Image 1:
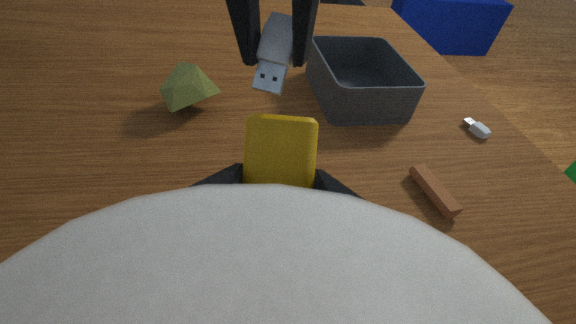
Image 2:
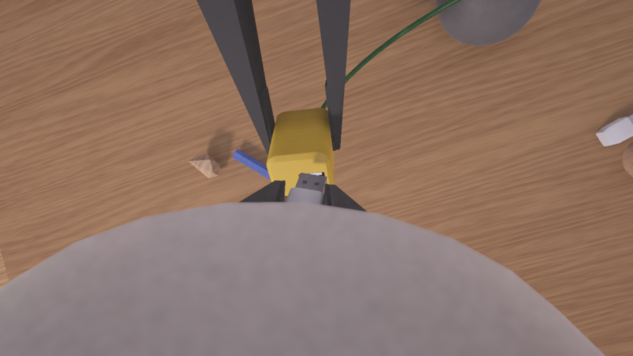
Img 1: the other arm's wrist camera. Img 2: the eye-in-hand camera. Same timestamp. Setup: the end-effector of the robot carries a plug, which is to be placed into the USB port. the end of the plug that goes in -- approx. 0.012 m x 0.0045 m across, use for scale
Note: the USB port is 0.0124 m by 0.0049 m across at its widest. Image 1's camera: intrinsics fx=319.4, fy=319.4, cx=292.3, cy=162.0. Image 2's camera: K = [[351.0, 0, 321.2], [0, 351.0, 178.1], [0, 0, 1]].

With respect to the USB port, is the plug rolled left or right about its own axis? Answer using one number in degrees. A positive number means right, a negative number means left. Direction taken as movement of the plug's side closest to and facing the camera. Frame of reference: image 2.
8.8

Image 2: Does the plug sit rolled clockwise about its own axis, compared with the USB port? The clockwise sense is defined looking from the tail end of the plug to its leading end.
yes
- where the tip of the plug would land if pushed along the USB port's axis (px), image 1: (264, 114)
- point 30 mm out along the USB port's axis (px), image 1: (275, 47)
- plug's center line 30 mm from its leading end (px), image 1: (284, 21)
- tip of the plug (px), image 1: (266, 92)

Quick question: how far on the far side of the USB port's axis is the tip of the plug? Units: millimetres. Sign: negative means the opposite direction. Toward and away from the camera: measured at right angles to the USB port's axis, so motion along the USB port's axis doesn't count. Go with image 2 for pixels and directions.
-8

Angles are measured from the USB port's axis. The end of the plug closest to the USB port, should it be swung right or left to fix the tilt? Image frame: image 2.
It should be swung left.

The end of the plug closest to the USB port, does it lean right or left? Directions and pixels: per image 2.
It leans right.
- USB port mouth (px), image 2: (311, 176)
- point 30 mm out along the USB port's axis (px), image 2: (308, 225)
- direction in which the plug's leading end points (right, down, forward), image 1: [-0.26, 0.96, 0.04]
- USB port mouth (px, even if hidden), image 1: (270, 116)
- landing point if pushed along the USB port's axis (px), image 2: (314, 164)
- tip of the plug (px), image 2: (313, 177)
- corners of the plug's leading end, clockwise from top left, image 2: (300, 172), (327, 176), (327, 183), (300, 179)
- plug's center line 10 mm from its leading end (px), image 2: (308, 193)
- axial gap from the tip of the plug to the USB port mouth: 9 mm

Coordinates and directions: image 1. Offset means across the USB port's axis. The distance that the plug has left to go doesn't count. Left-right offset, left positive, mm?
3 mm

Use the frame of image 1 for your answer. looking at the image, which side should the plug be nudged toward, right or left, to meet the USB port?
right
